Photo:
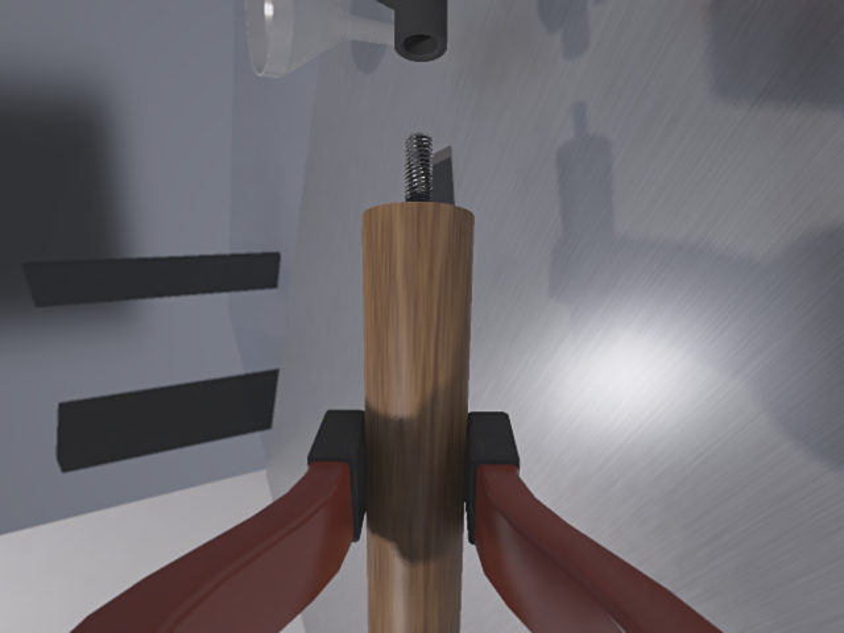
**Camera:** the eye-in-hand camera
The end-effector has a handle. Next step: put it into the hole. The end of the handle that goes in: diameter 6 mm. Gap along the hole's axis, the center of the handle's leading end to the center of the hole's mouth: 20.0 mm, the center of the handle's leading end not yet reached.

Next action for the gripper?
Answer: It's lined up and straight, so guide it straight in.
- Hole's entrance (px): (420, 46)
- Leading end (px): (419, 138)
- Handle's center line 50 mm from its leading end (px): (416, 377)
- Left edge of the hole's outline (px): (403, 46)
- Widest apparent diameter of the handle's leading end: 27 px
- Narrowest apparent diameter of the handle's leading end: 12 px
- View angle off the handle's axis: 67°
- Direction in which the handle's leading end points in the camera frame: [0.01, -1.00, 0.06]
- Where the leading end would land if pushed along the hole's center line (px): (420, 46)
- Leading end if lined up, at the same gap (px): (419, 138)
